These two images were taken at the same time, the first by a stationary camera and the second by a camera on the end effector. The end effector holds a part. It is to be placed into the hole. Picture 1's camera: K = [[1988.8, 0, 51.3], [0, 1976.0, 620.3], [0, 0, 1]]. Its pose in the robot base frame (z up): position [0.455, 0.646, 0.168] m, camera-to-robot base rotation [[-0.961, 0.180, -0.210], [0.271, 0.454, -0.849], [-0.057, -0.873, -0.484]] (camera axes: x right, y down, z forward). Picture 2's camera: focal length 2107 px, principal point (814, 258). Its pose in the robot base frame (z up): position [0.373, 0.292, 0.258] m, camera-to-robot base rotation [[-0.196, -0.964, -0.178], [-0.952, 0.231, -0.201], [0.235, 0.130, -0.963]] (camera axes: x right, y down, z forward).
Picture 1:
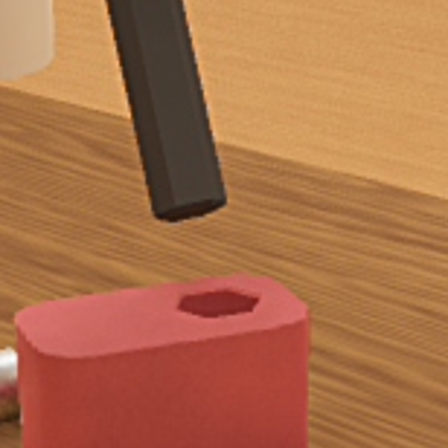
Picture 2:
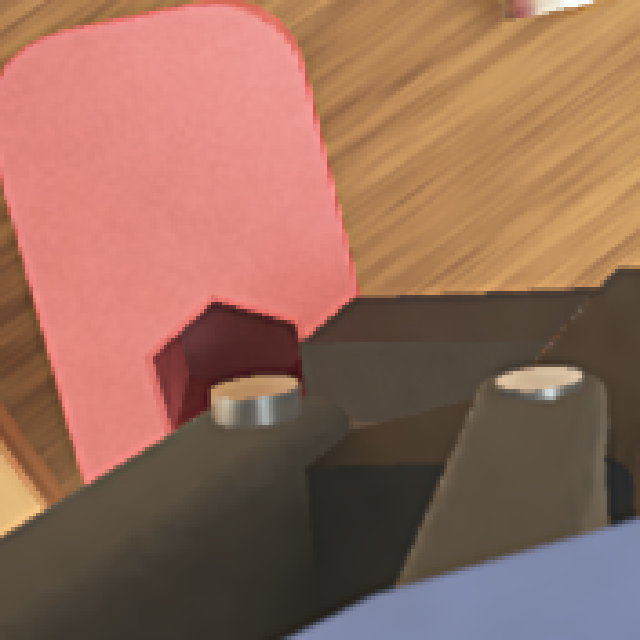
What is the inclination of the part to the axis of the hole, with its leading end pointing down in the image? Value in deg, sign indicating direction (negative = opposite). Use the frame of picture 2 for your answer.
8
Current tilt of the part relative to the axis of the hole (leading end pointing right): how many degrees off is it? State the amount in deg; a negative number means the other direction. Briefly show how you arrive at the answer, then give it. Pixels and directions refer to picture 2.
Leading end at (357, 371)
20 mm back along its center line: (468, 372)
If it were straight, that would be at (363, 412)
The difference has a component of 107.2 px right
At about 11.33 px/mm, that's 107.2 / 11.33 = 9.5 mm
Its tail end leans asin(9.5 / 20) = 28° that way, so its leading end points left
Answer: -28
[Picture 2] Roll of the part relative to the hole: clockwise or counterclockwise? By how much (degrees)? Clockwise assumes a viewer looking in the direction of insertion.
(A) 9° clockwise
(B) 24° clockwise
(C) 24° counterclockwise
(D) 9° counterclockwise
A
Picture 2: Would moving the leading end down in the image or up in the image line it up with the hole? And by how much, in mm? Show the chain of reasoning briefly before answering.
Leading end at (357, 371), hole at (234, 380)
Gap along the axis ≈ 13.7 mm
Pushed straight in, it lands at (353, 347)
Its miss has a component of 27.7 px up in the image
Scale that way ≈ 9.51 px/mm
Offset = 27.7 / 9.51 = 2.9 mm
Answer: 2.9 mm down
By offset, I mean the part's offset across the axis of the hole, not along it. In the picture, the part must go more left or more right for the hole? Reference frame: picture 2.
More left
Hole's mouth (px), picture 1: (217, 301)
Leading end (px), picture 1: (191, 213)
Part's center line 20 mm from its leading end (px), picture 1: (168, 111)
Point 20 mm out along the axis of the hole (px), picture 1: (215, 198)
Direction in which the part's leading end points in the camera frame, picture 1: [0.22, 0.98, 0.01]
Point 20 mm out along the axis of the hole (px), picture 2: (227, 419)
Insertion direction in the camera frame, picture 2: [-0.23, -0.13, 0.96]
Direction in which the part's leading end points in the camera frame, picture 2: [-0.66, 0.03, 0.75]
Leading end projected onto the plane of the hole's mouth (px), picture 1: (193, 281)
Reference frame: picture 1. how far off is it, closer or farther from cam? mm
farther, 11.6 mm
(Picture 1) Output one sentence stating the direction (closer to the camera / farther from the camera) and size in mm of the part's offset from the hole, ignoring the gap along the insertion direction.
The part is 11.6 mm farther from the camera.
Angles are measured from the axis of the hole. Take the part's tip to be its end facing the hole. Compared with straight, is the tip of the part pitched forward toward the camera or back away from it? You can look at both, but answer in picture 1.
The tip is pitched forward toward the camera.
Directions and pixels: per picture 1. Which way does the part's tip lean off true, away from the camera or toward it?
Toward
